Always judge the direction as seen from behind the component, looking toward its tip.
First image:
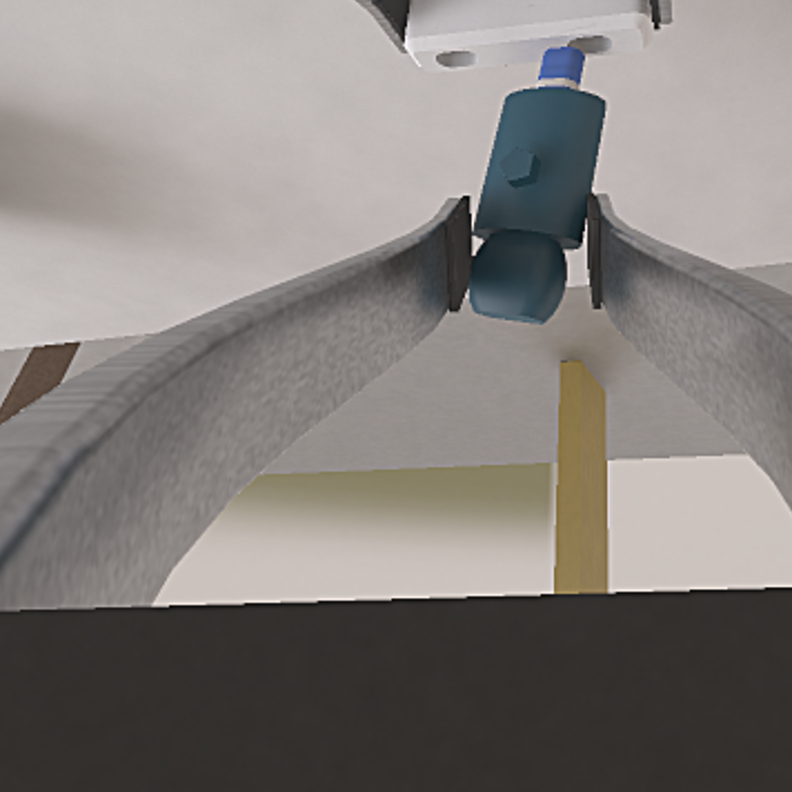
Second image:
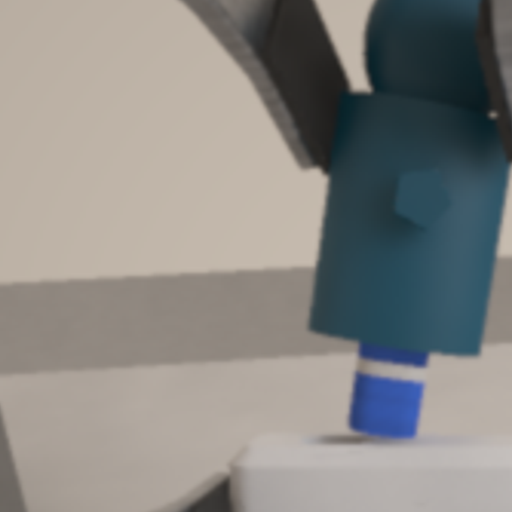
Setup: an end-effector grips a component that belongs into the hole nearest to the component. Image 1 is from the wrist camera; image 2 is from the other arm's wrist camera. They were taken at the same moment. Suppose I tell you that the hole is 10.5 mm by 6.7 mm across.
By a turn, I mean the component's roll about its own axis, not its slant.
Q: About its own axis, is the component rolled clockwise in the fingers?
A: No

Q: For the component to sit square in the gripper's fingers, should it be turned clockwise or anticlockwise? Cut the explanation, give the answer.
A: Clockwise
